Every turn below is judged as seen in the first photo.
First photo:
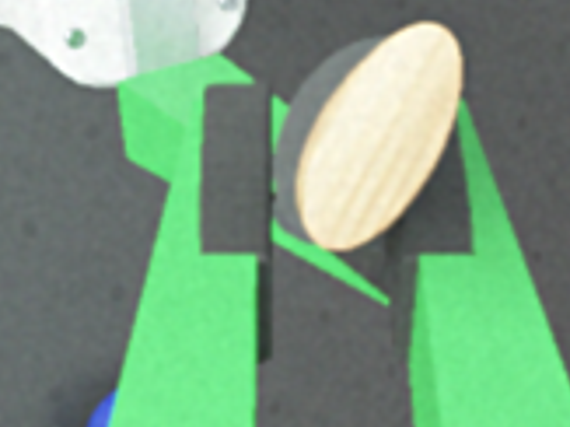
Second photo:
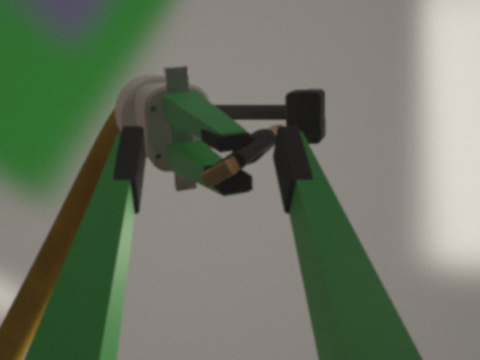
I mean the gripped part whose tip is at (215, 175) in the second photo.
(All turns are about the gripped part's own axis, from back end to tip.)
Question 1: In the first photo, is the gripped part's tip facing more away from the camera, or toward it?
Away

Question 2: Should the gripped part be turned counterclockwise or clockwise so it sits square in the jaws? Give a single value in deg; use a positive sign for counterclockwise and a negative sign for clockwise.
29

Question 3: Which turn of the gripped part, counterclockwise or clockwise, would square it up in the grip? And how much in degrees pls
29° counterclockwise
